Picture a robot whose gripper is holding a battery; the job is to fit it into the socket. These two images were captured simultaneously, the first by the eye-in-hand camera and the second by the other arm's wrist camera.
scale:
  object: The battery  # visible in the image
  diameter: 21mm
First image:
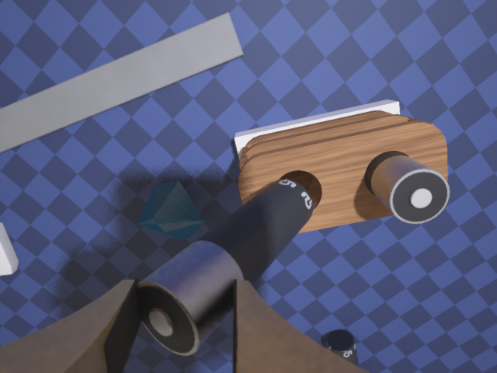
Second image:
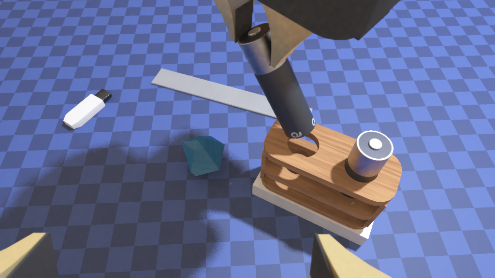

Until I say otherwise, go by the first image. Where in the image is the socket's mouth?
(297, 193)

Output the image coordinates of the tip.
(288, 203)

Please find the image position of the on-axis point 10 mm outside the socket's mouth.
(300, 202)

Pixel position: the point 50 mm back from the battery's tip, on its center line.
(214, 272)

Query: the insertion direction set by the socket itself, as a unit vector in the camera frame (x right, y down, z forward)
[0.02, -0.33, 0.94]

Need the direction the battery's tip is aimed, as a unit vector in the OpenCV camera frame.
[0.52, -0.36, 0.77]

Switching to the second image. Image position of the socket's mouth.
(303, 143)

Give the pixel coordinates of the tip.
(300, 127)

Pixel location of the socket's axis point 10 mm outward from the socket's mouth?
(305, 135)

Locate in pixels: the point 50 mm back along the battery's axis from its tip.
(269, 64)

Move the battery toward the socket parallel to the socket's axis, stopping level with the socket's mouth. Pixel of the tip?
(297, 139)

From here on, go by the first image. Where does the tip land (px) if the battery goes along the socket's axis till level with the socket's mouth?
(285, 192)

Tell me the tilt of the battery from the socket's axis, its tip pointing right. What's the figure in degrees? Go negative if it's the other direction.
+30

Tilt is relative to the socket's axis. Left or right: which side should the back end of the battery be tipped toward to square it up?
Right

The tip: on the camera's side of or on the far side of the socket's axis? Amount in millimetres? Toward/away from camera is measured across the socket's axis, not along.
camera's side, 2.3 mm

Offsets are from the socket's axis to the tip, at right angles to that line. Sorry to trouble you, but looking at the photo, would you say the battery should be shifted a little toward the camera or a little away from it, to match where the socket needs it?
away

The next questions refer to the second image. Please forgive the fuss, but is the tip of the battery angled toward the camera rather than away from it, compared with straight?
Yes

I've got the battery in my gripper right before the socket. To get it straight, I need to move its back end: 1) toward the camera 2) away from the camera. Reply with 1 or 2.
1
